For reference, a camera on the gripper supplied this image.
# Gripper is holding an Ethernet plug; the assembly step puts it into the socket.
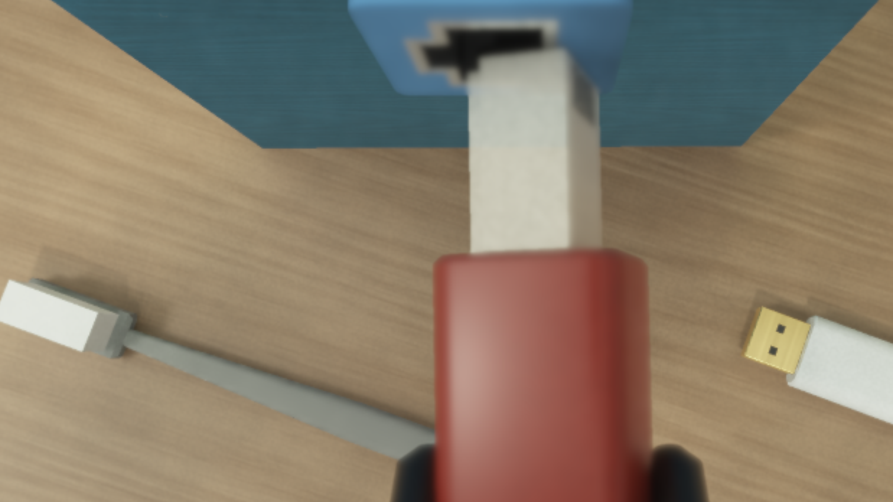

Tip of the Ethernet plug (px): (543, 72)
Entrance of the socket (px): (498, 56)
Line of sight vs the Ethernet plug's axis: 74 degrees
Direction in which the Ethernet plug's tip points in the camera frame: [-0.02, -1.00, 0.04]
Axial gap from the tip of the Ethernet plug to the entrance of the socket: 0.04 cm
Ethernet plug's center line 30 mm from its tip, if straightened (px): (544, 448)
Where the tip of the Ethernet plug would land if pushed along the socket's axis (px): (543, 68)

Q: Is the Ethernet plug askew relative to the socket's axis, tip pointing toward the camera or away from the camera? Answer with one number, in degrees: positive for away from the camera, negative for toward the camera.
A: -2

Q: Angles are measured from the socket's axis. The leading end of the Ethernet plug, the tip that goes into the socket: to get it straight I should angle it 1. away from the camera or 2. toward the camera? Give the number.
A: 1

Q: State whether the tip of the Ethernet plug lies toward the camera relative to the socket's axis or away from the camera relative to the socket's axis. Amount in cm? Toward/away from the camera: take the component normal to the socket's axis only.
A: Away, 0.27 cm

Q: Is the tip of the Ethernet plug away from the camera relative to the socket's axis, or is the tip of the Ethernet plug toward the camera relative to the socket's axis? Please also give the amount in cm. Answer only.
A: Away, 0.27 cm

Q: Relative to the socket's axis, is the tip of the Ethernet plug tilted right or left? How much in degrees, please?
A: Left, 1 degree

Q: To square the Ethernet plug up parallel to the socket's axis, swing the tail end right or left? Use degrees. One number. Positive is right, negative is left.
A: -1

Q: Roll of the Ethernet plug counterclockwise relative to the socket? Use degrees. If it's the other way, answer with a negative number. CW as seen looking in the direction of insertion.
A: 15
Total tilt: 2 degrees
